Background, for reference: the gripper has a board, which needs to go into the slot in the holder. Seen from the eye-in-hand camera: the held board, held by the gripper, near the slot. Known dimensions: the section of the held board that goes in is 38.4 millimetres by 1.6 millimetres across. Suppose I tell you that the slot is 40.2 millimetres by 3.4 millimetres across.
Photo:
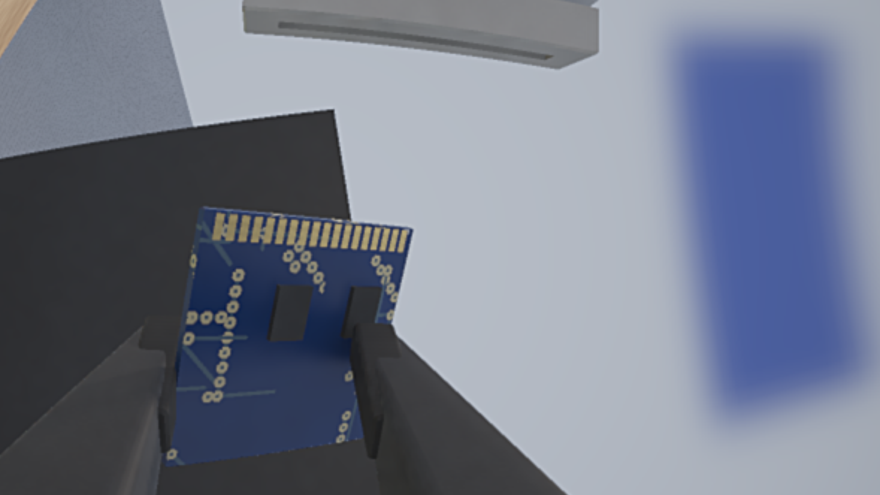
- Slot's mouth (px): [420, 39]
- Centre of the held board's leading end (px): [318, 218]
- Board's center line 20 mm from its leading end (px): [293, 345]
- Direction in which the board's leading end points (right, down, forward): [0.19, -0.96, -0.19]
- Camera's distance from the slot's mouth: 9.3 cm
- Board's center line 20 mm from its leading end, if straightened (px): [309, 351]
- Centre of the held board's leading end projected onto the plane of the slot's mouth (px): [330, 41]

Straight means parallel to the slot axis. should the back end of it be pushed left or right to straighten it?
right

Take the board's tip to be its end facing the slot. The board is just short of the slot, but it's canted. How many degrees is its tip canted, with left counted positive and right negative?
-8°

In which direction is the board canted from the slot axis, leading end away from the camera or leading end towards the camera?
Towards

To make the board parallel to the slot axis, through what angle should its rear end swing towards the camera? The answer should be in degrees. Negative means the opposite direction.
+6

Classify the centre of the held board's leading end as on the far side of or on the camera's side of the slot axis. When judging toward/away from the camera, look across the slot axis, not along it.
Far side

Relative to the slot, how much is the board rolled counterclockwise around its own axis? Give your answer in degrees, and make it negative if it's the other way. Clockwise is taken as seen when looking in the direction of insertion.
-31

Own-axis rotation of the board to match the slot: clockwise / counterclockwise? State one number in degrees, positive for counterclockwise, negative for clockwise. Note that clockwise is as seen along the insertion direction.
+31

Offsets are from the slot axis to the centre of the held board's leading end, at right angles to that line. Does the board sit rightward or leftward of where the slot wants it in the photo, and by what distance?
Leftward, 13.0 mm

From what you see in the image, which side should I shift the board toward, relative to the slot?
The right

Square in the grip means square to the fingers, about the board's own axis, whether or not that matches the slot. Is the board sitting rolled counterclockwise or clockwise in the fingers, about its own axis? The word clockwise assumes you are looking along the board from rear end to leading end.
Clockwise
